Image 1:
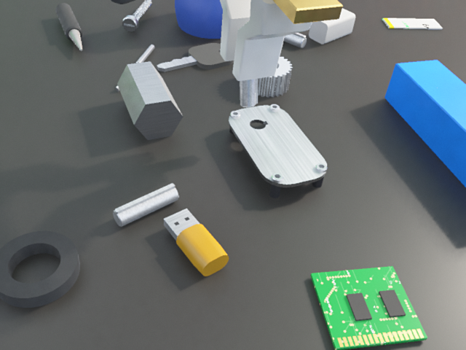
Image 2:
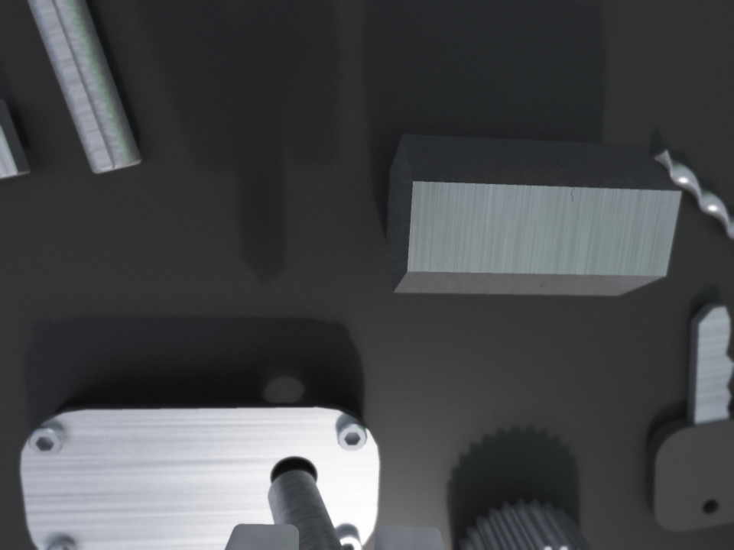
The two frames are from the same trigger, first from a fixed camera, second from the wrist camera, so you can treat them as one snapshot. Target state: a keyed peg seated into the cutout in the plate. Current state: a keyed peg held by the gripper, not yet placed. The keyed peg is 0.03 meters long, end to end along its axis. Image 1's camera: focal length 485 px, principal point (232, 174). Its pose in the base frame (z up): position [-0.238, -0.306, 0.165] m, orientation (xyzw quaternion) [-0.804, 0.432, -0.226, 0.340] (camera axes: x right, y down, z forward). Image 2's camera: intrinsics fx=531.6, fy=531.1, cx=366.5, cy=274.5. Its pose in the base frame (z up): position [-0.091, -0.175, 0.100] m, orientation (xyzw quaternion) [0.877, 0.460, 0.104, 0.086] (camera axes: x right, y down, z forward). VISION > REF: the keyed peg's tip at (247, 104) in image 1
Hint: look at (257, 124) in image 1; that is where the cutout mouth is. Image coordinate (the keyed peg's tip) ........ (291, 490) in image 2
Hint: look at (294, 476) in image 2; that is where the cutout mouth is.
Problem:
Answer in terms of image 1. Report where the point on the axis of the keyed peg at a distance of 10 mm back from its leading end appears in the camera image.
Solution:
(247, 86)
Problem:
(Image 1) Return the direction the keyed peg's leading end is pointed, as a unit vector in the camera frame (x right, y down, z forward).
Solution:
[0.03, 0.87, 0.50]
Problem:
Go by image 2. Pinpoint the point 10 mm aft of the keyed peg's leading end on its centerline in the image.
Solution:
(306, 532)
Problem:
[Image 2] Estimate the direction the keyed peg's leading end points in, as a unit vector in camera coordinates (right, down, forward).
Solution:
[-0.33, -0.23, 0.91]
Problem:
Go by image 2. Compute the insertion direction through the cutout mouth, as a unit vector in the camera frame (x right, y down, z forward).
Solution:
[-0.10, -0.25, 0.96]
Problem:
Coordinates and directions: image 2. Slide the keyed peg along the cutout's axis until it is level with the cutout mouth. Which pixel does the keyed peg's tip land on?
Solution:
(294, 442)
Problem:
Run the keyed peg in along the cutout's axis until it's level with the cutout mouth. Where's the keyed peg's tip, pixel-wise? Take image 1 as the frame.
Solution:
(245, 126)
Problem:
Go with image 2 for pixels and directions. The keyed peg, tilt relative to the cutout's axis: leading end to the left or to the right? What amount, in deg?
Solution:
left, 13°
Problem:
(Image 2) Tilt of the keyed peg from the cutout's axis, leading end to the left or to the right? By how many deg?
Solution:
left, 13°
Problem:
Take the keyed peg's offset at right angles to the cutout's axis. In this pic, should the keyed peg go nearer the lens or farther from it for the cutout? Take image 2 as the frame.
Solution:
Farther
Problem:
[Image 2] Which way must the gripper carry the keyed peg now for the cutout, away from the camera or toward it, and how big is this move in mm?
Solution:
Away from the camera, 7.3 mm.
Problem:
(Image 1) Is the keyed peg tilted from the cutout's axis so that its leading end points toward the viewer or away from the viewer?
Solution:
toward
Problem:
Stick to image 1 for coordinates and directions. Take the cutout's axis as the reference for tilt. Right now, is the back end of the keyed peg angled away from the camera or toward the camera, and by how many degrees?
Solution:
Away from the camera, 12 degrees
